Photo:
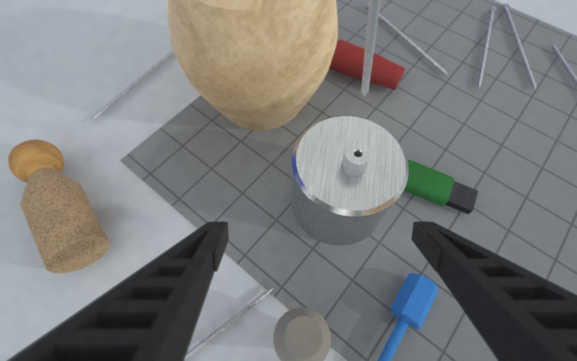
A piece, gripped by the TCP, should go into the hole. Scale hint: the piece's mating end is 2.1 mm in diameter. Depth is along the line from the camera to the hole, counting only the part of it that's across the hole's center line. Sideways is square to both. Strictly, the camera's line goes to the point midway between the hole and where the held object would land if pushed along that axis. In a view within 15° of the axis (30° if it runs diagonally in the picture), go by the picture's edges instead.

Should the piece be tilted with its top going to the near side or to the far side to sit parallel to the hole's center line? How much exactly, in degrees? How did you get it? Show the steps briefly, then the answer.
Leading end at [364, 96]
30 mm back along its center line: [372, 27]
If it were straight, that would be at [392, 2]
The difference has a component of 23.8 px to the near side
At about 3.01 px/mm, that's 23.8 / 3.01 = 7.9 mm
Its top leans asin(7.9 / 30) = 15° that way, so its leading end points to the far side
Answer: 15° to the far side
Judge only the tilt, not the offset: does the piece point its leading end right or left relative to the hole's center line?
Right
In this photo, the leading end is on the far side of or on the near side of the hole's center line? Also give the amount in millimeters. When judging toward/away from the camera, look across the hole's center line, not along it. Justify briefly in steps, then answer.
Leading end at [364, 96], hole at [358, 153]
Gap along the axis ≈ 23.5 mm
Pushed straight in, it lands at [350, 140]
Its miss has a component of 10.0 px to the far side
Scale that way ≈ 2.3 px/mm
Offset = 10.0 / 2.3 = 4.3 mm
Answer: 4.3 mm to the far side
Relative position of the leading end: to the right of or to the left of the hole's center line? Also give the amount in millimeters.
4.0 mm left
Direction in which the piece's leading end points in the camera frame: [0.16, 0.25, 0.95]
